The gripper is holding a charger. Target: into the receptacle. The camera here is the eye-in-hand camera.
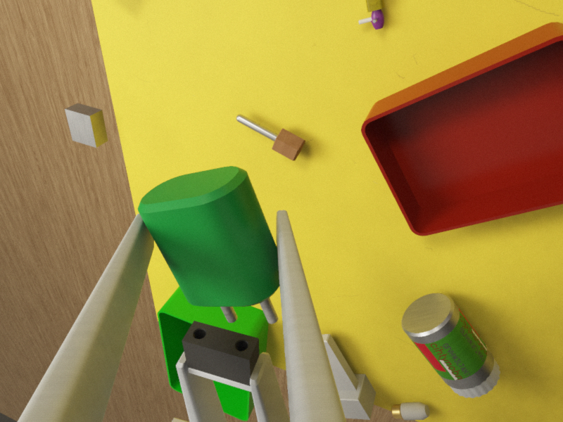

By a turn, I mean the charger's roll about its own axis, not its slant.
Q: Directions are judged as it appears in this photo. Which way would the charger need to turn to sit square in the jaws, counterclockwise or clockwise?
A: counterclockwise
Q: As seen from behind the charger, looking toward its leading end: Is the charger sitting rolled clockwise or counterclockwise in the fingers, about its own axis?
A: clockwise
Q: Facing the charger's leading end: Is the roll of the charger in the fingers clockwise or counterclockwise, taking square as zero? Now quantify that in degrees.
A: counterclockwise, 24.1 degrees
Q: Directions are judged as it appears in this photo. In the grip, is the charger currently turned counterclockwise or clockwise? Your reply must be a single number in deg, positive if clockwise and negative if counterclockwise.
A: 24.1
